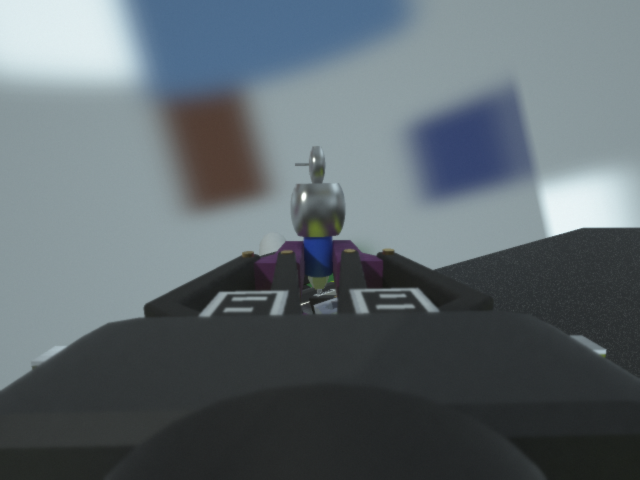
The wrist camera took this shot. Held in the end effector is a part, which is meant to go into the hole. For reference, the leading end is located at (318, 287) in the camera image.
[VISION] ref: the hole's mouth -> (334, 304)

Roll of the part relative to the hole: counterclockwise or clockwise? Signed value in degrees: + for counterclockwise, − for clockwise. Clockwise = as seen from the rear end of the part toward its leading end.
-13
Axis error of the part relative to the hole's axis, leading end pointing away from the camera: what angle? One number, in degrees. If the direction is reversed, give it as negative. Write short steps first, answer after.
If it were straight, the part would be seen about 74° from end-on
It's seen about 70° from end-on
Its rear end leans 74 - 70 = 4° toward the camera, so its leading end points away from the camera
So: 4
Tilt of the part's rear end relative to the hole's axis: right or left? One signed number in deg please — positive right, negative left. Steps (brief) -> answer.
Leading end at (318, 287)
50 mm back along its center line: (317, 186)
If it were straight, that would be at (295, 189)
The difference has a component of 22.0 px right
At about 2.09 px/mm, that's 22.0 / 2.09 = 10.5 mm
Its rear end leans asin(10.5 / 50) = 12° that way, so its leading end points left
So: 12
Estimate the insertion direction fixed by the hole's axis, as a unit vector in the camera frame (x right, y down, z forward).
[0.23, 0.96, 0.13]
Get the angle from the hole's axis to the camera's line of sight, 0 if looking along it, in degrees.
70°
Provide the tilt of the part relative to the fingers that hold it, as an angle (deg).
90°
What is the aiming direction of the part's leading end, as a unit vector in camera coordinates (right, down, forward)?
[0.02, 0.98, 0.19]
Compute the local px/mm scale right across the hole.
2.0
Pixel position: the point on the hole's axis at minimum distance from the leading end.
(330, 285)
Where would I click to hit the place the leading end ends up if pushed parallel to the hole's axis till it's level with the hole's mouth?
(323, 306)
